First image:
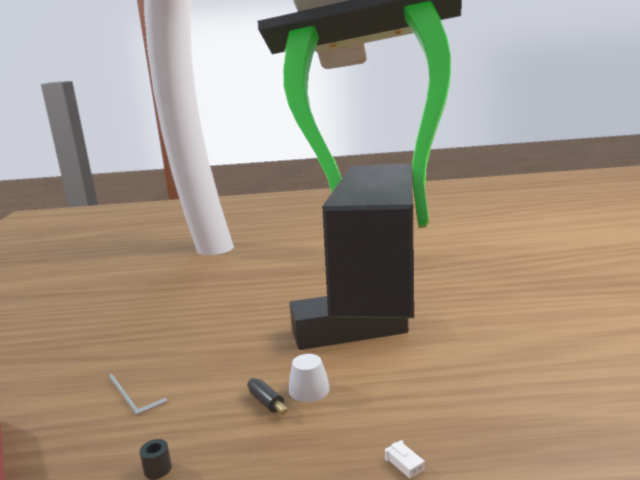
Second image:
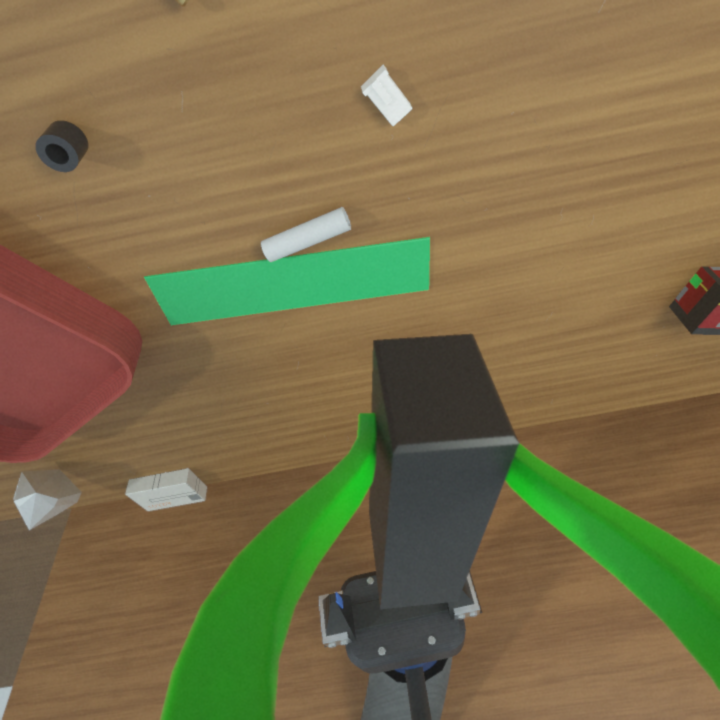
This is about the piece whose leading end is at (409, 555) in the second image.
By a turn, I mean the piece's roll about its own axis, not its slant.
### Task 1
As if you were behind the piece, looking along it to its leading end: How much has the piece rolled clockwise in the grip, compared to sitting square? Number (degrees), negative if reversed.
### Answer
-7
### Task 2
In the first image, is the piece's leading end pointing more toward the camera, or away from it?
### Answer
toward
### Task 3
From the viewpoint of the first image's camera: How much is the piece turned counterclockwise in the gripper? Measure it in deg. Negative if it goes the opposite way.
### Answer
-7
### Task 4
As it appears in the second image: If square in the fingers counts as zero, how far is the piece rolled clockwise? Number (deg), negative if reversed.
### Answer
-7
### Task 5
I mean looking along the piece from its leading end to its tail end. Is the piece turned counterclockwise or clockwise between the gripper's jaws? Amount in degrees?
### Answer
clockwise, 7°
